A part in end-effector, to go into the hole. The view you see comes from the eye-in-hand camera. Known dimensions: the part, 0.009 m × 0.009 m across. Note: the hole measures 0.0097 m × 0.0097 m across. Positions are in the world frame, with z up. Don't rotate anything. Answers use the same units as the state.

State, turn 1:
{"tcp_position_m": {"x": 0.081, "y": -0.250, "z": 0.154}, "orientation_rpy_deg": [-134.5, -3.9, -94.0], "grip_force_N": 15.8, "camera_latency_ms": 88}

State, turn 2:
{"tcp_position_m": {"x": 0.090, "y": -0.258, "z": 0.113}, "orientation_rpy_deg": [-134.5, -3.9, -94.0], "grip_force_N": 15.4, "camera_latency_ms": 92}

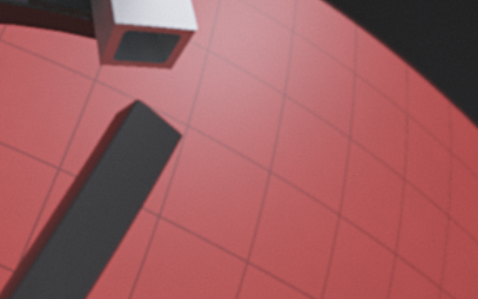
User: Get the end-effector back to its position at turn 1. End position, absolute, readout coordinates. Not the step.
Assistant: {"x": 0.081, "y": -0.250, "z": 0.154}
